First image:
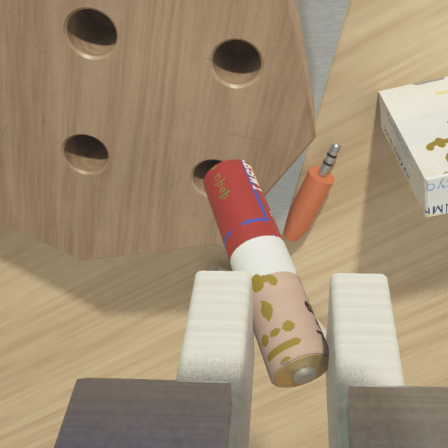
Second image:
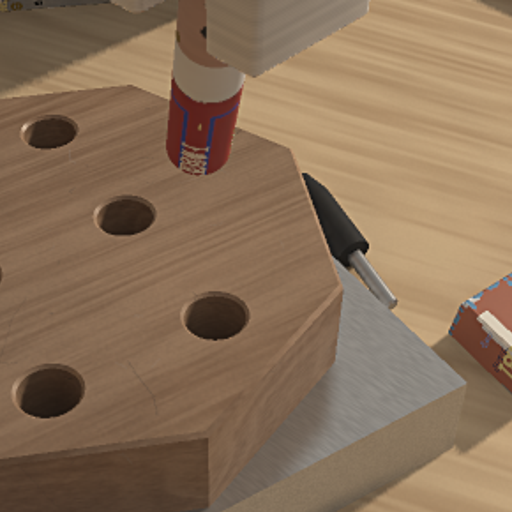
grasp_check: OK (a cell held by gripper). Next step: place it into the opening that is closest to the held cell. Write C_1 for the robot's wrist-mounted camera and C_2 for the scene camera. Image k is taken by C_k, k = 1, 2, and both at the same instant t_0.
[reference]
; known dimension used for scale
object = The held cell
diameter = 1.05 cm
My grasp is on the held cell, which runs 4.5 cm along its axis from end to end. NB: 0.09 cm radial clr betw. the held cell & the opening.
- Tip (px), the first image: (228, 176)
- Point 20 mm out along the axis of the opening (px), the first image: (229, 102)
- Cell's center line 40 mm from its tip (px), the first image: (294, 349)

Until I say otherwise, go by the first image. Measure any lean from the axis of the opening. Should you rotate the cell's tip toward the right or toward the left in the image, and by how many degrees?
Toward the right, 21.7°

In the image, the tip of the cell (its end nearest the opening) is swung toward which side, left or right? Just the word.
left
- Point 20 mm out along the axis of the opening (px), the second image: (214, 236)
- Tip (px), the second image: (198, 148)

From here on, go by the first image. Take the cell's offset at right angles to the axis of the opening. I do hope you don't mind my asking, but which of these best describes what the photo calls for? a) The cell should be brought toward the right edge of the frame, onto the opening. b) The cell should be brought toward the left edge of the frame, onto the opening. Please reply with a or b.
b

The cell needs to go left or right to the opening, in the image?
Left
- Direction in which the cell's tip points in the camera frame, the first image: [-0.30, -0.70, 0.65]
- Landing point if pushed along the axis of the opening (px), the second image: (202, 331)

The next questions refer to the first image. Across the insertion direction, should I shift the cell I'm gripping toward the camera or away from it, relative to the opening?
I should shift it toward the camera.

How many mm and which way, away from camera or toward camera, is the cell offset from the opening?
5 mm away from the camera.

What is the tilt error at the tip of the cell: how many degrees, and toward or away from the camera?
8.0° toward the camera
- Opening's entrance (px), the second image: (214, 315)
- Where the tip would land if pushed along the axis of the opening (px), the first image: (242, 81)
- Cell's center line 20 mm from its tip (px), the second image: (208, 72)
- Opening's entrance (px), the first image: (236, 64)
